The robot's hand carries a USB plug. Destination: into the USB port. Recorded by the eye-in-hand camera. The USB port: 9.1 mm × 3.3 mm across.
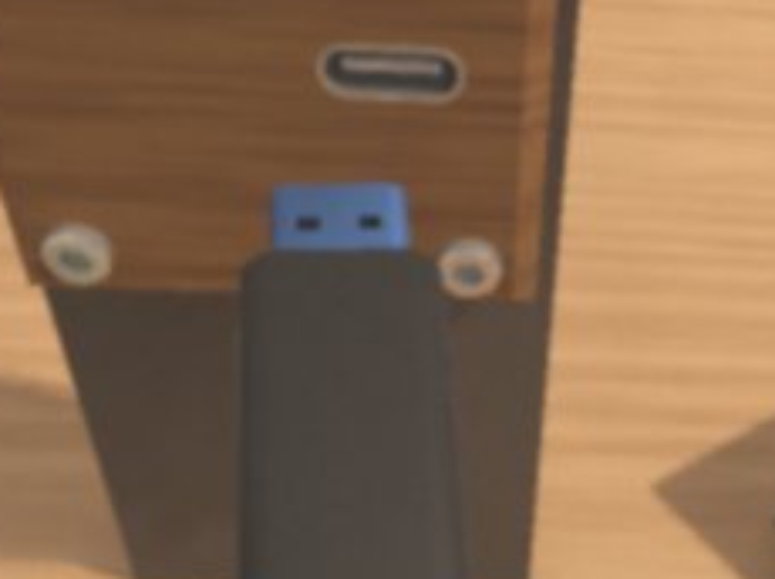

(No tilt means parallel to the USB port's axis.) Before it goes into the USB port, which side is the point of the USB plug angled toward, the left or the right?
It's angled toward the left.

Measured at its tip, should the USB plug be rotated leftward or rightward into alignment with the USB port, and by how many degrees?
Rightward, 7°

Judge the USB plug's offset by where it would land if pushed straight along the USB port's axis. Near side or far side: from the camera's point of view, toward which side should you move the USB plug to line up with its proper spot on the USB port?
Near side

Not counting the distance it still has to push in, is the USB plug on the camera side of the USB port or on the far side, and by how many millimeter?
On the far side, 1.4 mm.

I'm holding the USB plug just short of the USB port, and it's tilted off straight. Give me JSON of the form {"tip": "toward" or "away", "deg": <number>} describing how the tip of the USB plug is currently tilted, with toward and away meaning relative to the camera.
{"tip": "toward", "deg": 9}

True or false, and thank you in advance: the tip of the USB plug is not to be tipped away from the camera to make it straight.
False

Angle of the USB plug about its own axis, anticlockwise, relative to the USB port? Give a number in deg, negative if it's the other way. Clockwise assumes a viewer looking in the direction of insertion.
-2

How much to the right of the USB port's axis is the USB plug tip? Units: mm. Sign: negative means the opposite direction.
-2.5

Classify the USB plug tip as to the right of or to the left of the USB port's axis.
left

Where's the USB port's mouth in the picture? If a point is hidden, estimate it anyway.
(391, 73)

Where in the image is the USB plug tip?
(338, 195)

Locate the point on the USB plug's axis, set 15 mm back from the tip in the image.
(347, 396)

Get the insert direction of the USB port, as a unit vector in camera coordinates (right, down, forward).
[-0.03, -0.77, 0.63]

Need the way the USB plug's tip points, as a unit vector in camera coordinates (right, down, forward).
[-0.12, -0.87, 0.48]

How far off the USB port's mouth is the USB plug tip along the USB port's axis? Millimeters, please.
12.1 mm

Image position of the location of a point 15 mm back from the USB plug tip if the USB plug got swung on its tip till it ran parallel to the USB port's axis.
(316, 367)

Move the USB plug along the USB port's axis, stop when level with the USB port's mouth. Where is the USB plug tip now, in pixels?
(352, 84)

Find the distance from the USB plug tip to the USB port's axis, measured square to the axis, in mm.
2.8 mm
